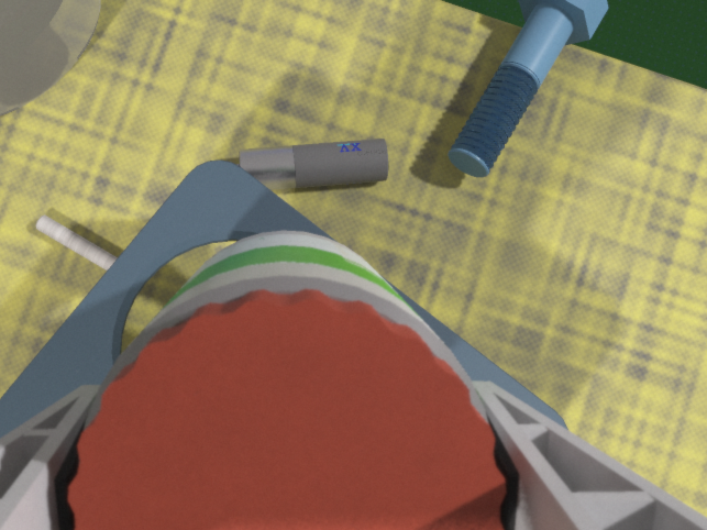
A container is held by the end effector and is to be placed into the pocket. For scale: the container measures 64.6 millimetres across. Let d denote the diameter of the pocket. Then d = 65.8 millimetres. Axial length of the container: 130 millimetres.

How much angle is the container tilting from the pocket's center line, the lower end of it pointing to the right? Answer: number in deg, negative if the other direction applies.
1
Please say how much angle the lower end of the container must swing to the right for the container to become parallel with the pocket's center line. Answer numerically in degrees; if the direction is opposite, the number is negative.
-1
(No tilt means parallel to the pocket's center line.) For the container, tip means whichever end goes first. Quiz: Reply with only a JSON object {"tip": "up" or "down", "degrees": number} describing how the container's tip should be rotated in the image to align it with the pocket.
{"tip": "down", "degrees": 20}
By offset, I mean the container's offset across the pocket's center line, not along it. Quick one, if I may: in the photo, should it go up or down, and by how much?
Up, 2.0 mm
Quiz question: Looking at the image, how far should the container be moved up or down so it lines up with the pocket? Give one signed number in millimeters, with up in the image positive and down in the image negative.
+2.0 mm
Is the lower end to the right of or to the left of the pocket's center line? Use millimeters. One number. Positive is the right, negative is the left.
15.0
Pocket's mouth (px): (233, 348)
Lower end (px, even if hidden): (286, 349)
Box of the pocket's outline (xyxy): [119, 237, 347, 463]
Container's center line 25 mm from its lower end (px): (286, 367)
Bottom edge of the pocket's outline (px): (232, 463)
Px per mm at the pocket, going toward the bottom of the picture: 3.4
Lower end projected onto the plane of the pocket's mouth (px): (285, 355)
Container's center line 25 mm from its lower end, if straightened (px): (287, 333)
